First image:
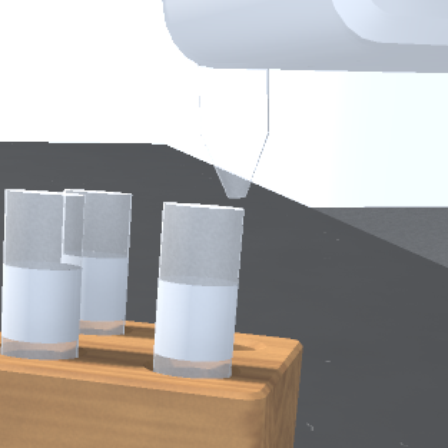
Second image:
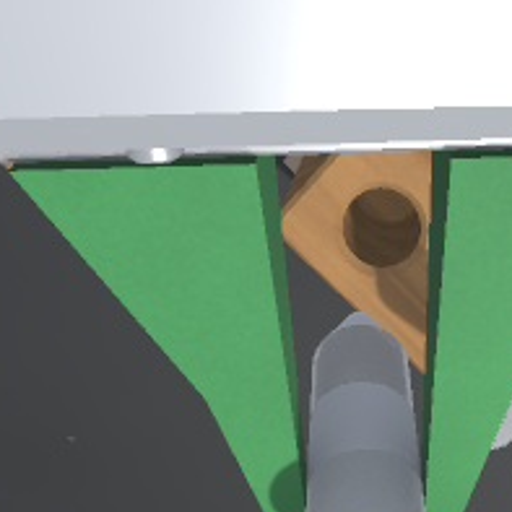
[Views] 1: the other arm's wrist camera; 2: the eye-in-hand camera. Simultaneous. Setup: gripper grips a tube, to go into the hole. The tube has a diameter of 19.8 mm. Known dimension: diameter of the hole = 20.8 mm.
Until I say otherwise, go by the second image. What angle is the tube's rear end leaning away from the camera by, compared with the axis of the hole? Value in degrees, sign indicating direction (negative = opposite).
1.3
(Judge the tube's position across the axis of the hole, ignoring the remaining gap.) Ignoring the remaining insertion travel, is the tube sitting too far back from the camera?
Yes.
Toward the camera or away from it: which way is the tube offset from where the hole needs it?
Away
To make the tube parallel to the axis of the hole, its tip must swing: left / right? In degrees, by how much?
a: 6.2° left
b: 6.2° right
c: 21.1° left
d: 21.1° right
b
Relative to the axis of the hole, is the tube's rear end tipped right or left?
right
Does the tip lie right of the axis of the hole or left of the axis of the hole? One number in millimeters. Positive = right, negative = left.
-1.8
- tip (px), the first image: (236, 197)
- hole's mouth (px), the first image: (224, 342)
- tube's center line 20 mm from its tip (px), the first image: (234, 125)
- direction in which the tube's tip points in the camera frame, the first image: [0.03, 0.97, 0.24]
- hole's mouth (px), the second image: (381, 232)
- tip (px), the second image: (359, 321)
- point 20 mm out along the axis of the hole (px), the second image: (375, 266)
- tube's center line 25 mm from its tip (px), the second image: (361, 388)
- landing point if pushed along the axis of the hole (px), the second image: (372, 242)
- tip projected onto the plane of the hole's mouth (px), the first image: (225, 340)
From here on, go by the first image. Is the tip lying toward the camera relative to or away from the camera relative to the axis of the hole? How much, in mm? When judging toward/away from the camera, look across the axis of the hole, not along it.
3.5 mm away
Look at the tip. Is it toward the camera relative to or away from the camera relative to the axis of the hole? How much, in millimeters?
3.5 mm away
